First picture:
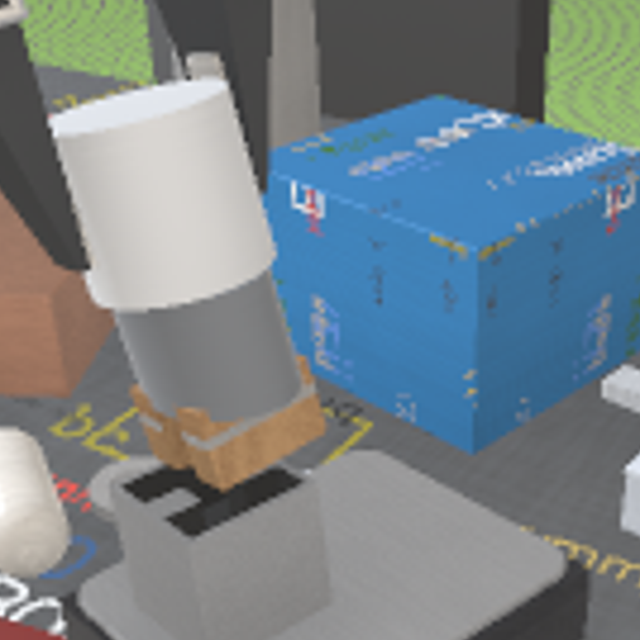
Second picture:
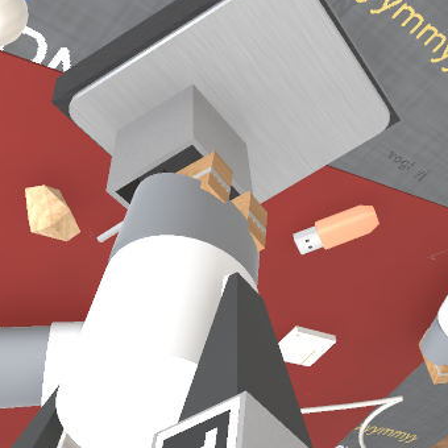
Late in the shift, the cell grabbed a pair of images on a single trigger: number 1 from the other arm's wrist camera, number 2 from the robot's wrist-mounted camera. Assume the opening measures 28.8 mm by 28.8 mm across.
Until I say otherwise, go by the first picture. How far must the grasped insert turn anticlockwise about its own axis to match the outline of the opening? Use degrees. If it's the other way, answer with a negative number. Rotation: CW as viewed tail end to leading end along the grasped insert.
0
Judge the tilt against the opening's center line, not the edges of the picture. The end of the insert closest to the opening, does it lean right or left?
It leans right.
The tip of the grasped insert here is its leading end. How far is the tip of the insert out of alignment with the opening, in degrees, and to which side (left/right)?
8 degrees, right
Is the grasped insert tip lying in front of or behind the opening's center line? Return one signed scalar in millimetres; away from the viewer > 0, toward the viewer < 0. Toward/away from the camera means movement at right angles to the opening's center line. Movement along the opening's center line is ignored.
2.5
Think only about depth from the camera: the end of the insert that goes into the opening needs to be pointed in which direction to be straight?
Away from the camera
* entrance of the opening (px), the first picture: (212, 484)
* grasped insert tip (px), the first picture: (241, 447)
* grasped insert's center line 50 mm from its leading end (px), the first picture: (168, 227)
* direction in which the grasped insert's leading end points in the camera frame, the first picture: [0.22, 0.86, 0.46]
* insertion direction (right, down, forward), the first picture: [0.06, 0.86, 0.51]
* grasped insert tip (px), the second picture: (205, 200)
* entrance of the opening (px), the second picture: (183, 196)
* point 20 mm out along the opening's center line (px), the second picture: (182, 240)
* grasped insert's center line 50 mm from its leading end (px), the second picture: (177, 327)
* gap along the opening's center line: 6.5 mm
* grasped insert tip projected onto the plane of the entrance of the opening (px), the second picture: (205, 186)
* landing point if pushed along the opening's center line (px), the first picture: (245, 472)
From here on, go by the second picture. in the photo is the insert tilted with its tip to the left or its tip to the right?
right
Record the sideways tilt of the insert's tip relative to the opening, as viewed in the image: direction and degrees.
Right, 9°
